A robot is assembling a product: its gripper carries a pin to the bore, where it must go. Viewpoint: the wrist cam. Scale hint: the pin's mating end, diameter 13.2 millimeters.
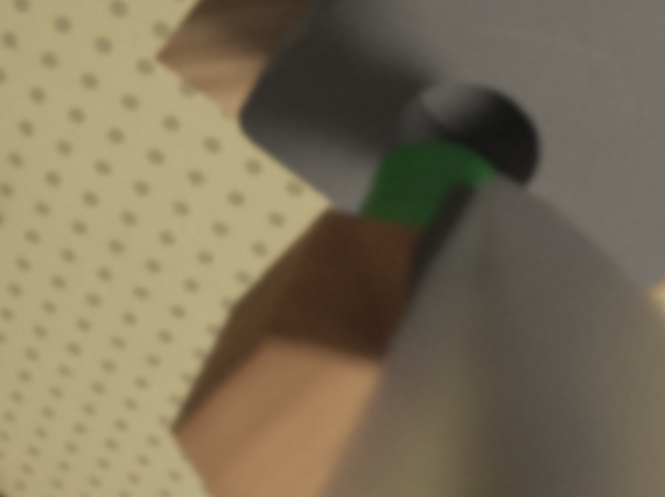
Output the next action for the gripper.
Swing the pin's tail end 3° farther from the camera, pivoting on its tip. Move the pin 1.4 mm right. Then guide it straight in.
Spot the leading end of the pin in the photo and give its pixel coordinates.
(438, 201)
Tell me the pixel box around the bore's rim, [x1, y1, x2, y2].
[395, 83, 541, 206]
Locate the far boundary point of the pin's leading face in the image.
(423, 254)
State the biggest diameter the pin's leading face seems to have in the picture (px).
138 px
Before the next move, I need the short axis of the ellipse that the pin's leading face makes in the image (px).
114 px
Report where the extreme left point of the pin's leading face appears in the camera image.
(371, 182)
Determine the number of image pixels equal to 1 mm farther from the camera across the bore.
8.1
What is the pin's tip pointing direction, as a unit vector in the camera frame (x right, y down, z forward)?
[0.15, -0.64, 0.75]
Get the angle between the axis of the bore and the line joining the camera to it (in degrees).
33°
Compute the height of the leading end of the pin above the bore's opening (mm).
10.7 mm
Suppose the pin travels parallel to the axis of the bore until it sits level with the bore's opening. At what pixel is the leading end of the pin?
(455, 142)
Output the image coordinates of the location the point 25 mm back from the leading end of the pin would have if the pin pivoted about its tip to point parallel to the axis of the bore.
(386, 381)
